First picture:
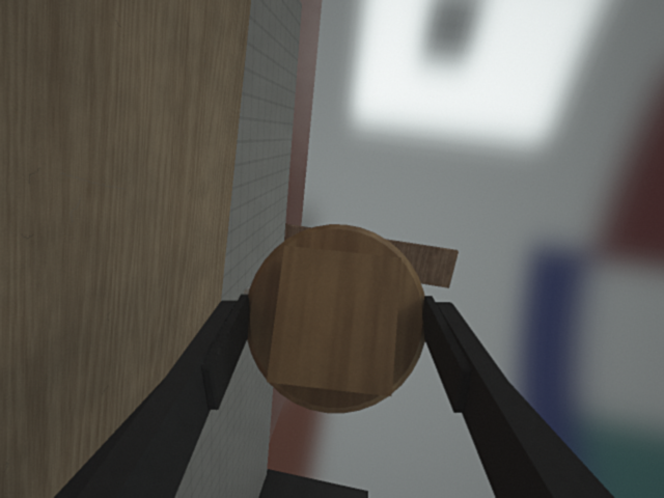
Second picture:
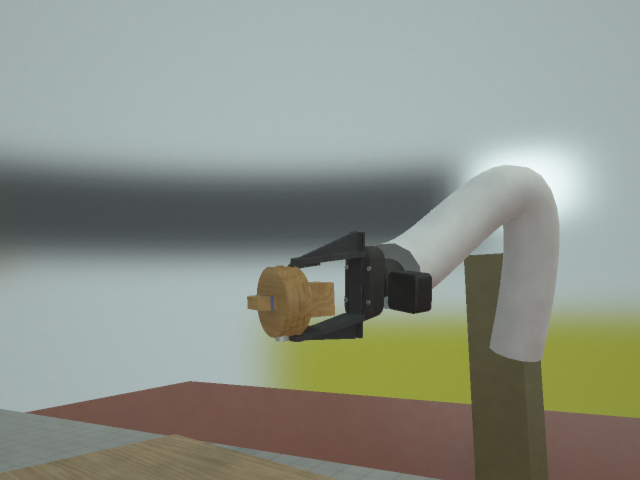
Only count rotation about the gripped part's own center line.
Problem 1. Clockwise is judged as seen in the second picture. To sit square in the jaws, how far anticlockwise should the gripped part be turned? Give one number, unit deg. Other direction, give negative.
-6
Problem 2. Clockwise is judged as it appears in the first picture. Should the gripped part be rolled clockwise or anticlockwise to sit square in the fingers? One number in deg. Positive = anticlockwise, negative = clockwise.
6
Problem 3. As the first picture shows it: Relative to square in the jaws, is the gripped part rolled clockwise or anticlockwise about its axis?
Clockwise
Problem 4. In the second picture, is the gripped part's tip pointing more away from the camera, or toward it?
Toward
